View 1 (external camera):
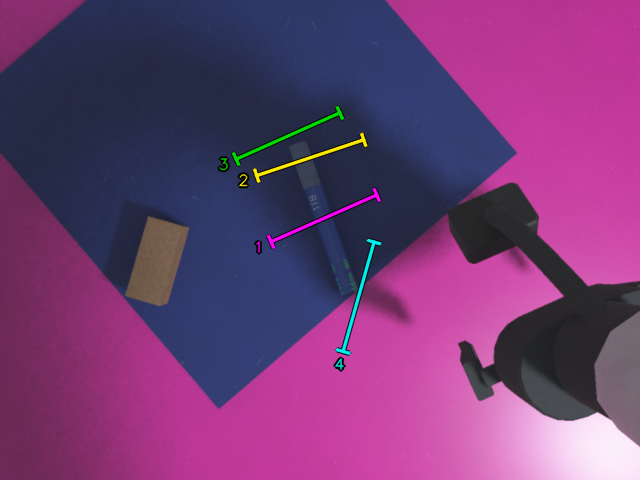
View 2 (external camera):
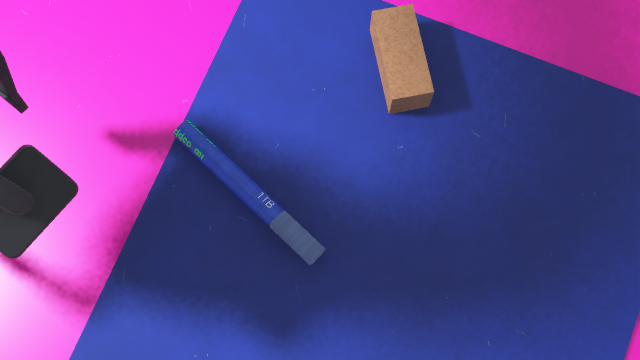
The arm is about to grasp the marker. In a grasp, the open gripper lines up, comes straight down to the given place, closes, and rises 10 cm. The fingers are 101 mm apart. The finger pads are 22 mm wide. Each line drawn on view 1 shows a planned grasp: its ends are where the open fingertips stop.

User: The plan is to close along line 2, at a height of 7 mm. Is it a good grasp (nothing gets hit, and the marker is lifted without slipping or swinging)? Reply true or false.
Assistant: true
